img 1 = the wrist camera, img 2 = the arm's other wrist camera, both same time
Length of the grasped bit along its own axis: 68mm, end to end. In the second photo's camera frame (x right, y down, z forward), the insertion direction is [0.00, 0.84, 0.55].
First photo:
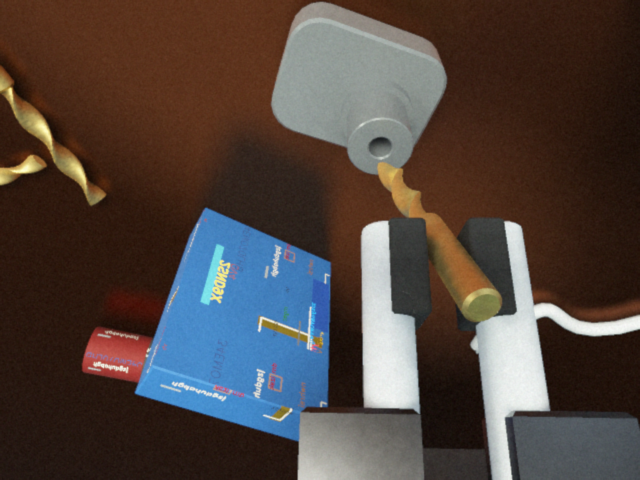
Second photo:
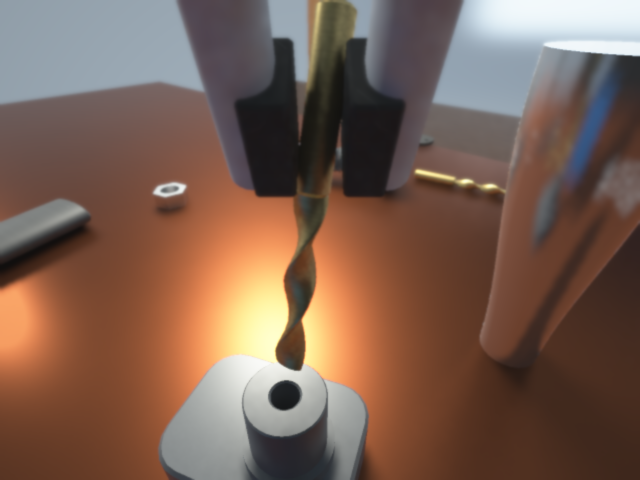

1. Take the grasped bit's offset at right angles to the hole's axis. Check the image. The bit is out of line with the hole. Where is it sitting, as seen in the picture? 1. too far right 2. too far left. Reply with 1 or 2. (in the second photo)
1
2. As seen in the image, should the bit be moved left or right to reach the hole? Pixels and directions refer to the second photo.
Left
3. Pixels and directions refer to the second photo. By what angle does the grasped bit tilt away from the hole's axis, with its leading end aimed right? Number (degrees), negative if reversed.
-10
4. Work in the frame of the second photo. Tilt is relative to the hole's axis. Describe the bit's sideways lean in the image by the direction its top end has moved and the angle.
Right, 10°
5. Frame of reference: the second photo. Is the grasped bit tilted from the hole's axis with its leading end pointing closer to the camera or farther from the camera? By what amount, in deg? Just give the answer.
13° closer
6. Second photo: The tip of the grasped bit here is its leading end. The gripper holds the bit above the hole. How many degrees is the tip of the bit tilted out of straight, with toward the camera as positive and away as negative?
+13°
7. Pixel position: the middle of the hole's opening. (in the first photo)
[380, 148]
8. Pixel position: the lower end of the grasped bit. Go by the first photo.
[387, 169]
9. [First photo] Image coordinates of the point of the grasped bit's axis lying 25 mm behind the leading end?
[410, 203]
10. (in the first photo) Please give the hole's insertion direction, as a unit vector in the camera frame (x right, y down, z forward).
[0.03, -0.67, 0.74]
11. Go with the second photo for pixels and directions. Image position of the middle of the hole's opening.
[285, 395]
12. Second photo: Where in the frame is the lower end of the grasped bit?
[288, 363]
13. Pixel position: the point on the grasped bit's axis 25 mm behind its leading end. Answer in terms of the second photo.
[303, 257]
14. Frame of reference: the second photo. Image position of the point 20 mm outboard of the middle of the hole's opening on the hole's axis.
[280, 335]
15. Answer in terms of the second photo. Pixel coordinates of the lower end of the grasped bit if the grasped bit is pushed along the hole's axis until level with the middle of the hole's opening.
[290, 395]
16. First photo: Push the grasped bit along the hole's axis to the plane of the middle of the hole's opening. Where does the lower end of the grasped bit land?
[384, 148]
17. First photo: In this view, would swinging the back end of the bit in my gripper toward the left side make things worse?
No
